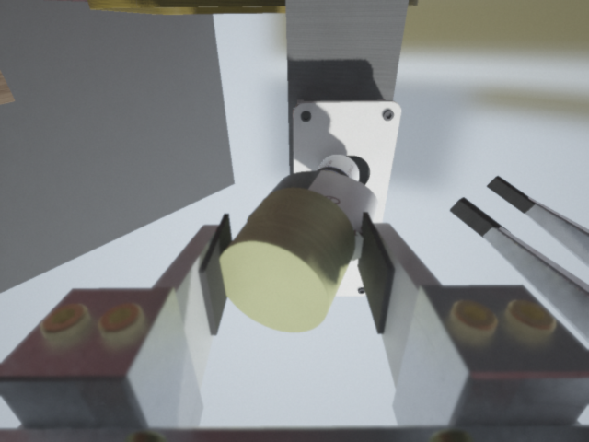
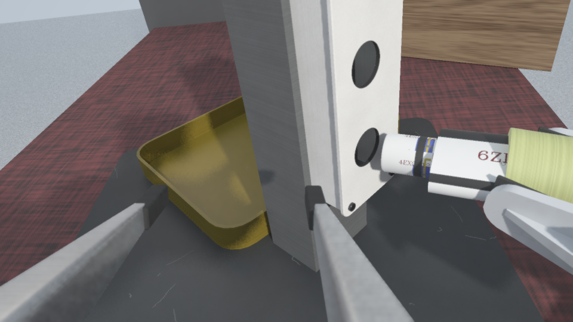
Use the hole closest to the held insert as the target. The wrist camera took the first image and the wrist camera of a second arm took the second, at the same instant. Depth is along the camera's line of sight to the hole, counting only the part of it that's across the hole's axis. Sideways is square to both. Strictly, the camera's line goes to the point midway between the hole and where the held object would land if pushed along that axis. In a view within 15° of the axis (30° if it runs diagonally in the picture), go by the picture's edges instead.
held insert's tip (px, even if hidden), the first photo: [338, 173]
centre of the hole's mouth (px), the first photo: [349, 174]
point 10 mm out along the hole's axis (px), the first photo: [352, 184]
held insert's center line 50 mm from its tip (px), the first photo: [302, 236]
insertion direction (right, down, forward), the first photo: [0.00, -0.54, 0.84]
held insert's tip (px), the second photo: [385, 152]
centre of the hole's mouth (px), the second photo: [367, 147]
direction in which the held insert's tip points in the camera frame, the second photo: [-0.90, -0.15, 0.41]
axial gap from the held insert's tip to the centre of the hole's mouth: 6 mm
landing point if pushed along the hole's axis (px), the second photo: [374, 147]
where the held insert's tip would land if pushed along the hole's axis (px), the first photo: [337, 167]
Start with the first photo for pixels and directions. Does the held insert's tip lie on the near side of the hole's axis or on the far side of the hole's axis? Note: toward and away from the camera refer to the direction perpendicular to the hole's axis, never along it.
near side
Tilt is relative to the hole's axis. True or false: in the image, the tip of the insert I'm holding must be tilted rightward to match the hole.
False
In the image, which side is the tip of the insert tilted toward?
Right
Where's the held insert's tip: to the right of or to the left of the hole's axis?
left
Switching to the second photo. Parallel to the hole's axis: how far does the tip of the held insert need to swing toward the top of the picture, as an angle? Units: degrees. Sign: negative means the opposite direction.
+14
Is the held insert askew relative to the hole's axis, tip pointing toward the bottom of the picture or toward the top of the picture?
down
